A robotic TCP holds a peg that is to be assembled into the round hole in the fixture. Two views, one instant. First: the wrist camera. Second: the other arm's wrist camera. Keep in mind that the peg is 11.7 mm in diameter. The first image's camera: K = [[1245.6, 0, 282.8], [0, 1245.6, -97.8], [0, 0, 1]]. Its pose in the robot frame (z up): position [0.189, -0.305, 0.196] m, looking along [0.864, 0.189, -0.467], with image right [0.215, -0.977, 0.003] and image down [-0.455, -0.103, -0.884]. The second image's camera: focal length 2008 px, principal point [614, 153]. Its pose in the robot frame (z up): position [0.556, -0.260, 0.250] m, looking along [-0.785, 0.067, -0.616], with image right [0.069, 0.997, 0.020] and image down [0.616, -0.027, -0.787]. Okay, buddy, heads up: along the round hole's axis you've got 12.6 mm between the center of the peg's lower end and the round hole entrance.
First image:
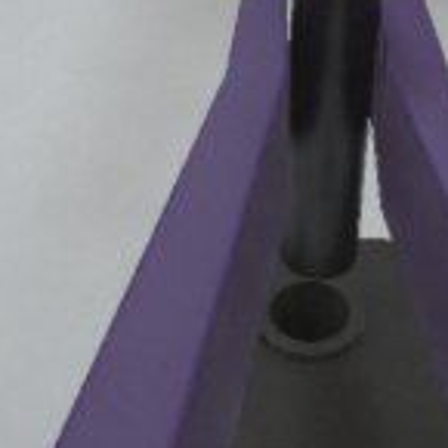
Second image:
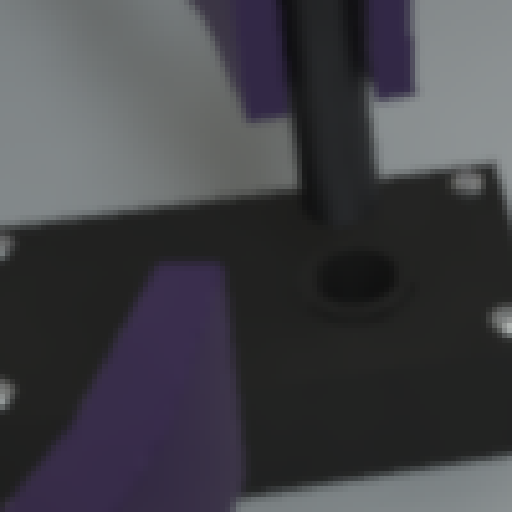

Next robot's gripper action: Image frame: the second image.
Swing the peg's tail end 2 deg right, pivoting on its lower end. Move the peg 1.2 mm right and 1.3 mm to the near side. Then slide it straight in.
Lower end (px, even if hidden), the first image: [317, 256]
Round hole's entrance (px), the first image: [309, 310]
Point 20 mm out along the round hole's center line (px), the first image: [311, 212]
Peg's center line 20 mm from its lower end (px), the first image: [325, 152]
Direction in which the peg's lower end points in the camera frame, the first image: [-0.04, 0.88, 0.48]
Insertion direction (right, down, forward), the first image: [0.00, 0.88, 0.47]
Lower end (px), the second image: [342, 206]
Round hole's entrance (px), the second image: [356, 276]
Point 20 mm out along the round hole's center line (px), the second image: [348, 172]
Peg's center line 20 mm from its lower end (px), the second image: [327, 97]
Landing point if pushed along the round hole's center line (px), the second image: [347, 271]
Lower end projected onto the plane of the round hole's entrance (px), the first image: [316, 318]
